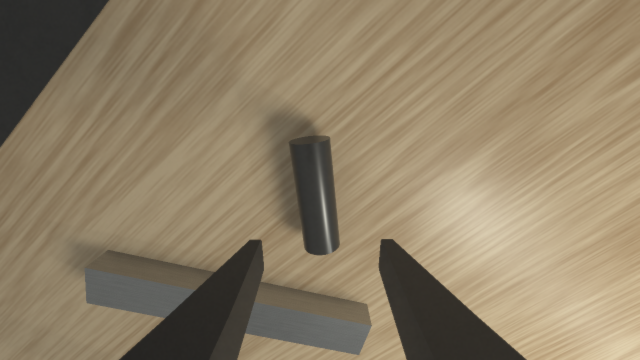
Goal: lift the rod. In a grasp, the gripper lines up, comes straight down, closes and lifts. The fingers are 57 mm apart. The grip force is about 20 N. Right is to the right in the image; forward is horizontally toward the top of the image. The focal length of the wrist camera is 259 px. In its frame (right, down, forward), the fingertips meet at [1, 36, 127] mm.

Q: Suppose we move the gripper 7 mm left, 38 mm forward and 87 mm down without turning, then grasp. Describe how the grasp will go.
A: It's held firmly, and lifts cleanly.

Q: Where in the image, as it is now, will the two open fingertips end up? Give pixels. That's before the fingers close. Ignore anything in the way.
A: [274, 141] and [349, 141]

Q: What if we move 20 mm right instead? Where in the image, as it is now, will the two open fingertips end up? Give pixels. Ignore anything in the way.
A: [304, 253] and [421, 253]

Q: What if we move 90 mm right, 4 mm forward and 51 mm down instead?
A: [412, 203] and [497, 202]

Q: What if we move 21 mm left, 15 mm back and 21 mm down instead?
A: [236, 252] and [333, 252]

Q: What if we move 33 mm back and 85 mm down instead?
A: [287, 225] and [354, 225]

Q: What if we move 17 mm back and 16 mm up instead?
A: [258, 306] and [384, 306]

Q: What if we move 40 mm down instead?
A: [276, 215] and [365, 215]

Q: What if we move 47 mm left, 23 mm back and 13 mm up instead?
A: [161, 311] and [282, 311]

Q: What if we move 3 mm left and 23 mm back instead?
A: [260, 291] and [370, 290]
